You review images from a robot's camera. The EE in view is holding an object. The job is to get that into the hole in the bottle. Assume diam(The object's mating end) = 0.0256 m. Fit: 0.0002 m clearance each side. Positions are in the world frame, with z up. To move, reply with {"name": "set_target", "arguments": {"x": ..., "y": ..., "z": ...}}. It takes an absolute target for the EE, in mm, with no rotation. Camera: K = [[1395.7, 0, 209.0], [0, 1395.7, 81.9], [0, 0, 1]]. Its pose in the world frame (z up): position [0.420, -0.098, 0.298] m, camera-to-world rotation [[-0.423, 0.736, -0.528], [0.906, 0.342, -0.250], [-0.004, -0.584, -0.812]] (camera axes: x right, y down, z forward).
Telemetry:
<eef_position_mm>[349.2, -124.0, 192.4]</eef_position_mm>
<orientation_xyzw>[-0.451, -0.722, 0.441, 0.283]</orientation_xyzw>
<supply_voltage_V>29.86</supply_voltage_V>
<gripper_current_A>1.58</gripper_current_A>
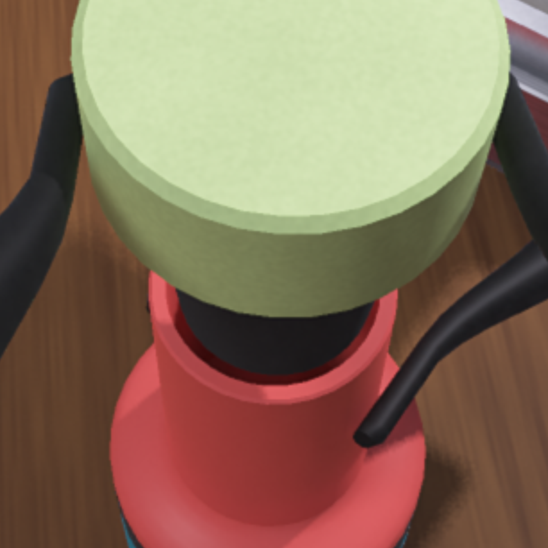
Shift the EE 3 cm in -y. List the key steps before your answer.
Now at [349.2, -124.0, 192.4]
Move by [0.0, -30.0, 0.0]
x: 349.2 + 0.0 = 349.2
y: -124.0 - 30.0 = -154.0
z: 192.4 + 0.0 = 192.4
Answer: {"name": "set_target", "arguments": {"x": 349.2, "y": -154.0, "z": 192.4}}

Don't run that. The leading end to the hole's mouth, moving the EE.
{"name": "set_target", "arguments": {"x": 342.6, "y": -126.7, "z": 178.4}}

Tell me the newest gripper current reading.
1.58 A
